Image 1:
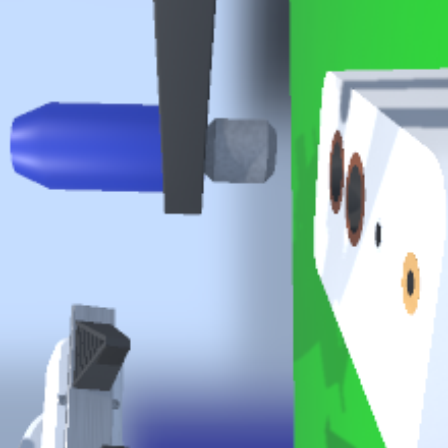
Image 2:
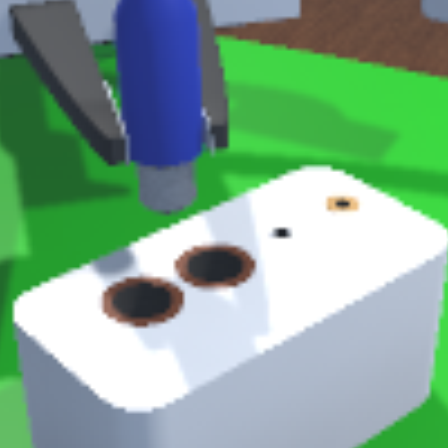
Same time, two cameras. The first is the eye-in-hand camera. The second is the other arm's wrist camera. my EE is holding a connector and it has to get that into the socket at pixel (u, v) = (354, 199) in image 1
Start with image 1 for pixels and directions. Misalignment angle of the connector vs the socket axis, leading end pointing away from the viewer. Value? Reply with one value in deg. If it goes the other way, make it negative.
0

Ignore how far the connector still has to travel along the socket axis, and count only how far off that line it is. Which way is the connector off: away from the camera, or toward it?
away

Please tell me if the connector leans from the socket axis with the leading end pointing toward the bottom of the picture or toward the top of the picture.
Down

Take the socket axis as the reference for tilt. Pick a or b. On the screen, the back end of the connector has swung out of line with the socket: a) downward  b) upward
b

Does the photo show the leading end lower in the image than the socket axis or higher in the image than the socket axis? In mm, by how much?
9.6 mm higher

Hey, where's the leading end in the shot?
(274, 152)

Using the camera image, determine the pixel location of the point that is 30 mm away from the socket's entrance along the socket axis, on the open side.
(202, 201)

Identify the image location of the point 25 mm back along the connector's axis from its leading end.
(150, 148)

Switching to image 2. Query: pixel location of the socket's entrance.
(215, 265)

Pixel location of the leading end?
(168, 204)

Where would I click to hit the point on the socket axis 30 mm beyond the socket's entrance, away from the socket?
(213, 150)

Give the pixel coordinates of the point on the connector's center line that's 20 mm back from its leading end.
(162, 123)

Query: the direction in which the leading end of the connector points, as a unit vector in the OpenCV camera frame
[0.06, 0.84, 0.54]

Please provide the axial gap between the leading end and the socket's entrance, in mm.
15.4

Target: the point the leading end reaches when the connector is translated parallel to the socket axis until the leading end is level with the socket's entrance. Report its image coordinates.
(170, 261)

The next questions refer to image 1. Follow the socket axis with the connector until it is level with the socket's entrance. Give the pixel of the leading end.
(351, 150)

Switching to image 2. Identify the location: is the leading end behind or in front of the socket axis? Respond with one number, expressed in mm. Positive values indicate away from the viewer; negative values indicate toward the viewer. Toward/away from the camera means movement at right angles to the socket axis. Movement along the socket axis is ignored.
2.4
